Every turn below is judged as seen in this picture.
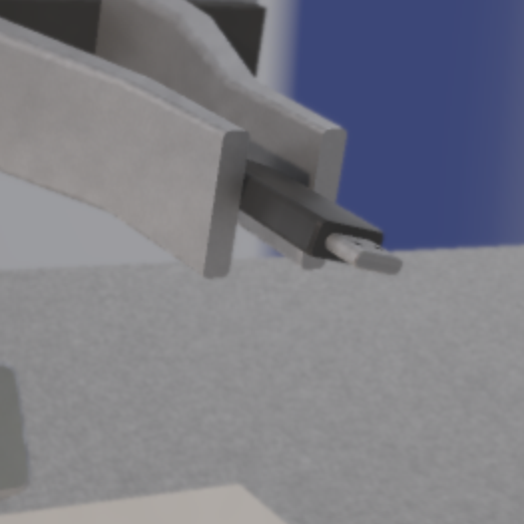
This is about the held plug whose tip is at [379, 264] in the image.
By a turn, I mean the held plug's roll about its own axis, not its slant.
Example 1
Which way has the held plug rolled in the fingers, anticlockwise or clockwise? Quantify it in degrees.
13 deg clockwise
